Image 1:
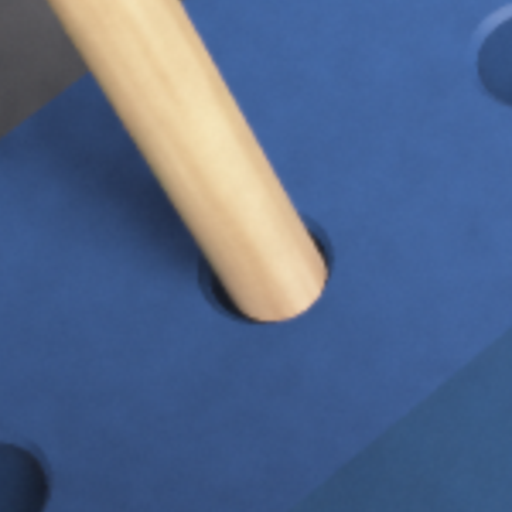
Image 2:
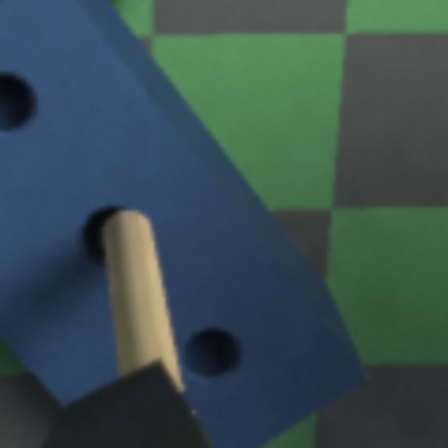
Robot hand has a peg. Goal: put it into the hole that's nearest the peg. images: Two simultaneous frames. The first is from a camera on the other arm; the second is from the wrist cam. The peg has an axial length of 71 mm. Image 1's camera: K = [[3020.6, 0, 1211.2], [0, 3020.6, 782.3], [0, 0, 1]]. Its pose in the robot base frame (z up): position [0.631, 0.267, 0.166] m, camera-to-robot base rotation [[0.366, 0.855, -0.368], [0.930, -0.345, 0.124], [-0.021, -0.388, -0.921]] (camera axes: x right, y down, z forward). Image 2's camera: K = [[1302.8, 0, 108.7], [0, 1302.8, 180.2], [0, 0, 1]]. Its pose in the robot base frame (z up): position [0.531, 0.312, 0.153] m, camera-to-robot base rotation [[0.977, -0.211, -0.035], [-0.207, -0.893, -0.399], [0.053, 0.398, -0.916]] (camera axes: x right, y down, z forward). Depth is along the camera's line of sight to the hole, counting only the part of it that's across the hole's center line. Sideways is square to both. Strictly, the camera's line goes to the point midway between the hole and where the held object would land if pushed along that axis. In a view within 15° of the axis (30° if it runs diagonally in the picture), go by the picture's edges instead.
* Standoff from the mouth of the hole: 0 mm
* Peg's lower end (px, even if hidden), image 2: (126, 229)
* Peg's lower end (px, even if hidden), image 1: (281, 286)
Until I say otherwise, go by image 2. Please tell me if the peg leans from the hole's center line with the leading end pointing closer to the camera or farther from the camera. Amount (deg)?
1° closer
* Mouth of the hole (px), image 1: (265, 265)
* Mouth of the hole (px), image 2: (111, 236)
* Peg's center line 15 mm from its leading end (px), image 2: (137, 294)
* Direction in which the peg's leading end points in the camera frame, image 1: [0.03, 0.38, 0.92]
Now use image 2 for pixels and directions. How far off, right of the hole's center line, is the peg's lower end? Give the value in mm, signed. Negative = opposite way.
2
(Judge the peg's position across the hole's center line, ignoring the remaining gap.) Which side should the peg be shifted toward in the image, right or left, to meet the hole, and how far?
Left, 2 mm
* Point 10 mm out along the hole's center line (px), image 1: (206, 161)
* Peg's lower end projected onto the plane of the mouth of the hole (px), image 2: (126, 228)
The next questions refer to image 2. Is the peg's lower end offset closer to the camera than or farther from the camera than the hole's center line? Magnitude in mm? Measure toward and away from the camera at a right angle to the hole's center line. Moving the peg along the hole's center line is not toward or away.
1 mm closer
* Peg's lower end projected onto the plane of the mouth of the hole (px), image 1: (282, 288)
